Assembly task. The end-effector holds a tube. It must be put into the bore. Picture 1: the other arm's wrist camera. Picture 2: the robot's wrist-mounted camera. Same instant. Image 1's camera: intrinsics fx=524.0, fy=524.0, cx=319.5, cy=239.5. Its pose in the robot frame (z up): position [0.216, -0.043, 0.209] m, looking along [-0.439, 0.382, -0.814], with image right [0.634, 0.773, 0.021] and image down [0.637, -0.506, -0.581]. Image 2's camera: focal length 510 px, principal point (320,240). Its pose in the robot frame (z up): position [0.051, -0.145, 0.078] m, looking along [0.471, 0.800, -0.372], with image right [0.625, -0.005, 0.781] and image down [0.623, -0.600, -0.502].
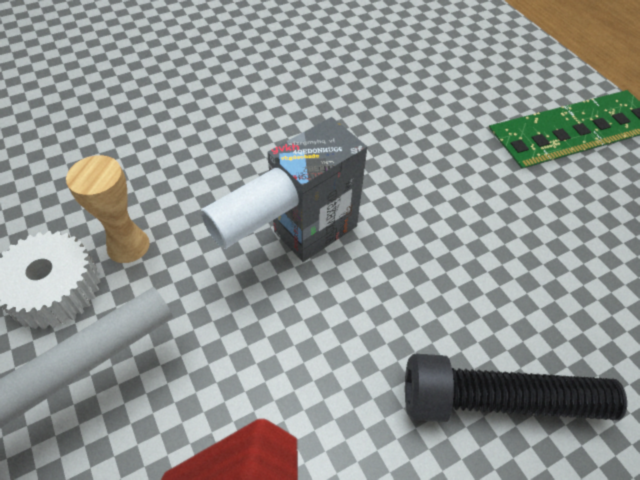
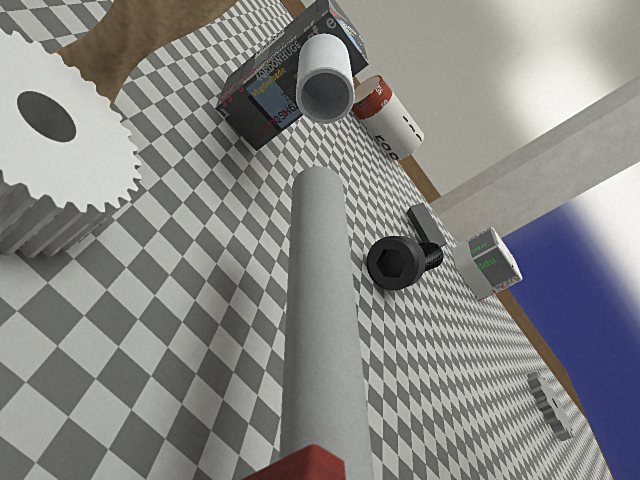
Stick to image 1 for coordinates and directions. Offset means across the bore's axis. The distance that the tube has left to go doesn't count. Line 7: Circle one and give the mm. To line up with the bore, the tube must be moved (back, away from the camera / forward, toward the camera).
Forward, toward the camera, 4 mm
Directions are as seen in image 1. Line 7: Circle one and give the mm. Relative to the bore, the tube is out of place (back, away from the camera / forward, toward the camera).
Back, away from the camera, 4 mm
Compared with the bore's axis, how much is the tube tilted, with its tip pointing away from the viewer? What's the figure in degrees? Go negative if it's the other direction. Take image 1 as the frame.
1
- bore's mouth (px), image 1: (212,229)
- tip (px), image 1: (163,302)
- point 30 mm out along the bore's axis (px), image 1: (143,270)
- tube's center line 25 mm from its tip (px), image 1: (101,340)
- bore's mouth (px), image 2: (325,96)
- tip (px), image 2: (317,188)
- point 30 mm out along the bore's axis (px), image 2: (326,140)
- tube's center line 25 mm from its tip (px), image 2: (319,244)
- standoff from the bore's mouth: 30 mm
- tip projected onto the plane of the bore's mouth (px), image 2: (317,140)
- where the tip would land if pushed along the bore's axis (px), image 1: (229,261)
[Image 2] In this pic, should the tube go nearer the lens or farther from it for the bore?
Nearer
